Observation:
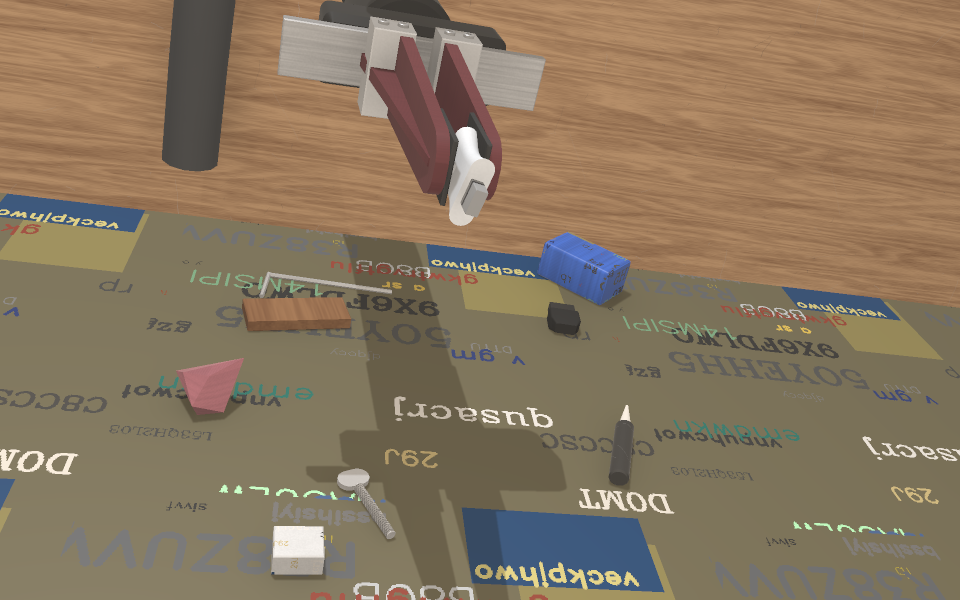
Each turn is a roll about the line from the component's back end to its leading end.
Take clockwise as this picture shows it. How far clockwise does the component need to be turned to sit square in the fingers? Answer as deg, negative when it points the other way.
-12
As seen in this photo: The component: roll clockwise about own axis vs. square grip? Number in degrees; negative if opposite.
+12
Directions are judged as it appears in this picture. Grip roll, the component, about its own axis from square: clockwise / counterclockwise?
clockwise
